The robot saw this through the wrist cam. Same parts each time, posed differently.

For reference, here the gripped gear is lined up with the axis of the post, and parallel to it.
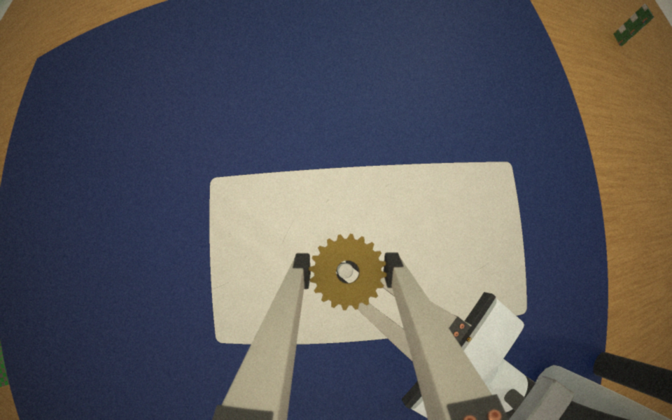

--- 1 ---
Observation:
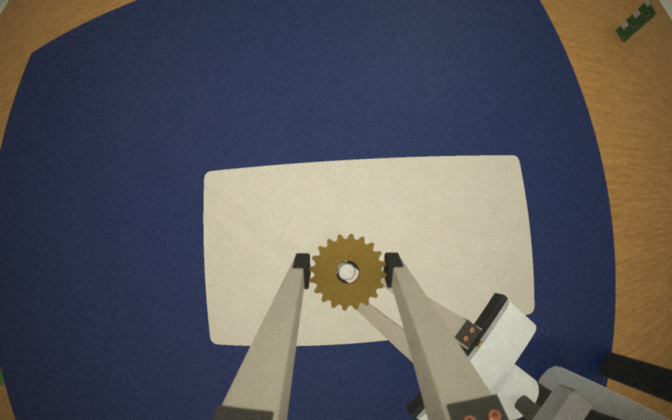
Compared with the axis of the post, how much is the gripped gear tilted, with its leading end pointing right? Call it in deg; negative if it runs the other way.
0
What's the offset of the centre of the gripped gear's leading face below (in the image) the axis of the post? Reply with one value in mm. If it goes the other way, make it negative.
0
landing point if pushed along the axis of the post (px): (346, 271)

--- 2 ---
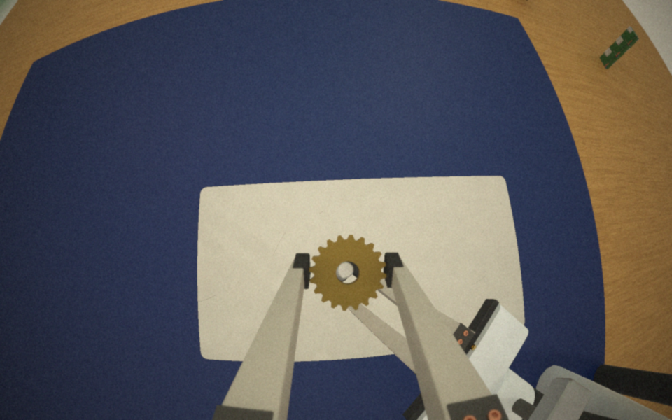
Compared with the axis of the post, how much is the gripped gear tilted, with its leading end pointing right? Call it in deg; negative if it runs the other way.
3
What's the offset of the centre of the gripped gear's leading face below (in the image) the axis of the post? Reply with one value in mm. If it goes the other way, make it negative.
2
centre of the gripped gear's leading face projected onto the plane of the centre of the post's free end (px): (345, 273)

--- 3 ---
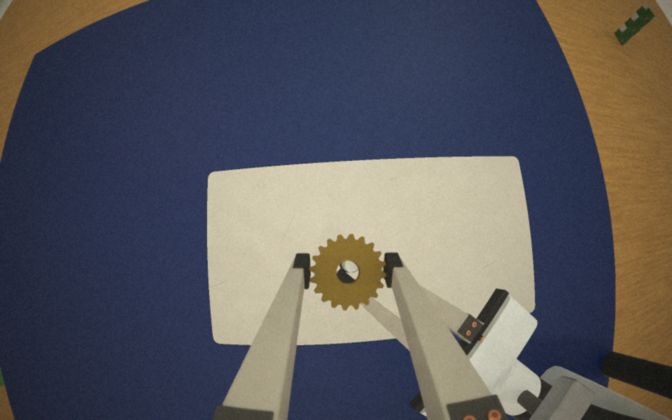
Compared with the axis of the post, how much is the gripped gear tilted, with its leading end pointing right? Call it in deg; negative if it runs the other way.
-3
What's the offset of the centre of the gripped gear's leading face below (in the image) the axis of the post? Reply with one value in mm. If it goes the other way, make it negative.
4
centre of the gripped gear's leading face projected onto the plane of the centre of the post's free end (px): (346, 271)

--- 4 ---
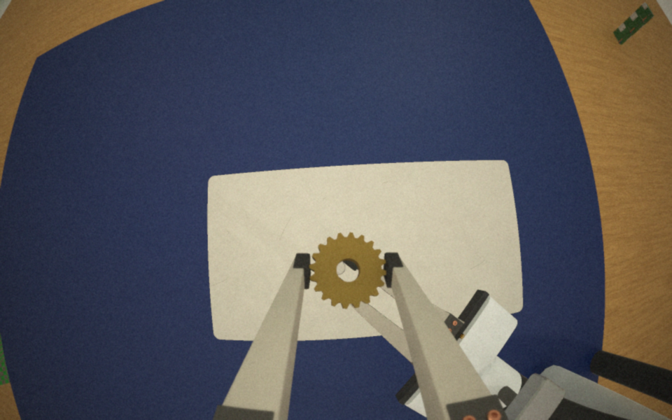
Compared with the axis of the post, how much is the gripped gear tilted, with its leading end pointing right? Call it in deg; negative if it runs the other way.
-3
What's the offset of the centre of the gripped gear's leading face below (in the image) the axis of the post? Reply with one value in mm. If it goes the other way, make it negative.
2
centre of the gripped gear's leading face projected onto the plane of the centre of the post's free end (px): (345, 270)

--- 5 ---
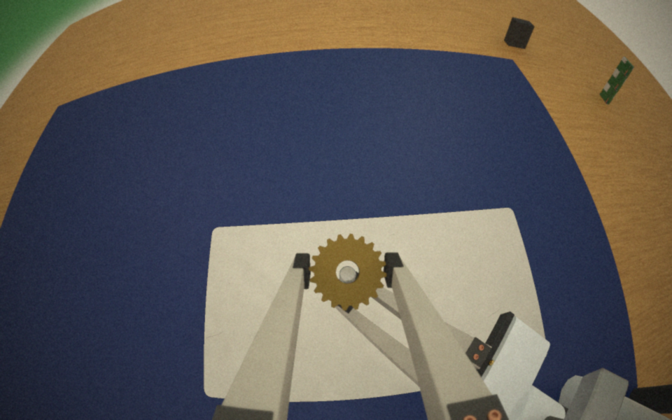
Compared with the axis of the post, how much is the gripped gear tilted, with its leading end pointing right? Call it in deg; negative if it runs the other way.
-3
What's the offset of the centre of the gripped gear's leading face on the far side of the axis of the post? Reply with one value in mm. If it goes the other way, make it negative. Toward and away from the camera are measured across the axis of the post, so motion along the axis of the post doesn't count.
-2
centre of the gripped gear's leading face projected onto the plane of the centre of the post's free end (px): (346, 276)

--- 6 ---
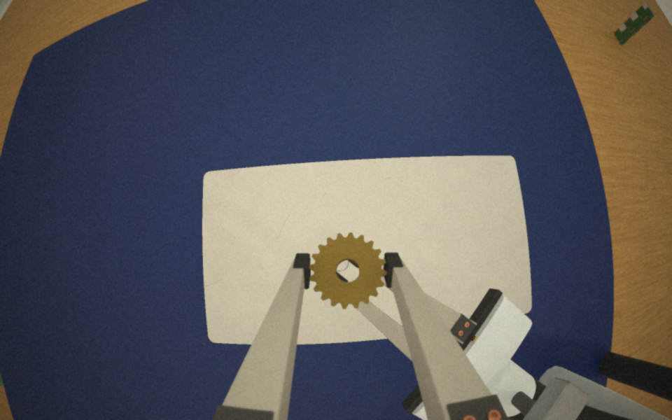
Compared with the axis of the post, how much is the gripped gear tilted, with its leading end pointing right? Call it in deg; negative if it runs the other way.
3
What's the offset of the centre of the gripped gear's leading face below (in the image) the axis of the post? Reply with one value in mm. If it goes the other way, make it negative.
5
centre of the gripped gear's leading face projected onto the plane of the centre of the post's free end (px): (347, 271)

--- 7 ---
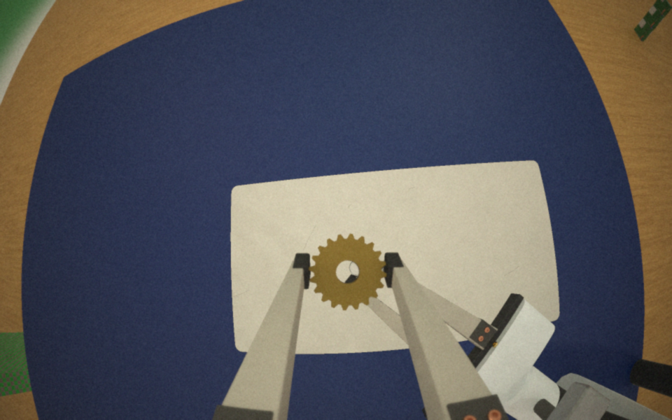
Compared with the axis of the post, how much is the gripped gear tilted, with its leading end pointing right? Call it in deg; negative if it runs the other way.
-6
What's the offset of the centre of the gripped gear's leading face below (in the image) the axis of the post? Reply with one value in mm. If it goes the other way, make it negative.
3
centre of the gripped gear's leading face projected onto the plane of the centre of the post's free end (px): (348, 272)
